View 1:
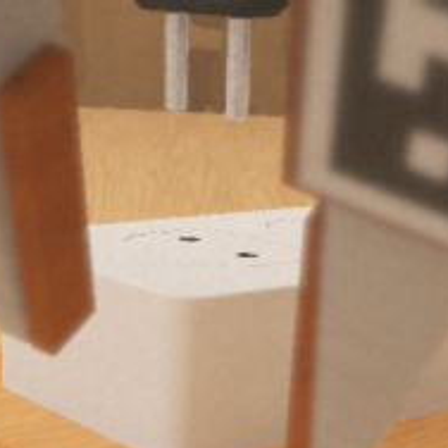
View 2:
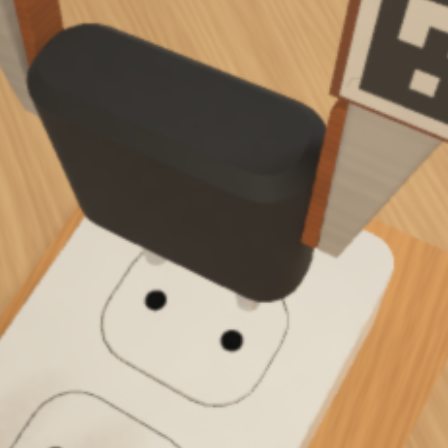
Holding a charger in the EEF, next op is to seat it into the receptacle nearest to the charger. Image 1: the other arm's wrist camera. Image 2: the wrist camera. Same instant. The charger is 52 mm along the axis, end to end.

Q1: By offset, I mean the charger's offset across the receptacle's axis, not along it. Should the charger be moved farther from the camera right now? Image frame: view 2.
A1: Yes
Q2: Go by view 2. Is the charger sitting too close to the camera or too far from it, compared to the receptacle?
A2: Too close
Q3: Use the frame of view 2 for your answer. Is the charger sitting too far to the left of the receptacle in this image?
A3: No
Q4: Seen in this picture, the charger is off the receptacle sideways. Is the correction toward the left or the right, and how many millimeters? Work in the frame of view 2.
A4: Toward the left, 3.9 mm
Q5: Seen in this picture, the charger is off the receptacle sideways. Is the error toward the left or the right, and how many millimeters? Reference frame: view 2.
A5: Toward the right, 3.9 mm
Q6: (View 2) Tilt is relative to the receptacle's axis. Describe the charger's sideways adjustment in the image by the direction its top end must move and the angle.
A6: Left, 2°
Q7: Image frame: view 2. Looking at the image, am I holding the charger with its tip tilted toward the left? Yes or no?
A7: Yes
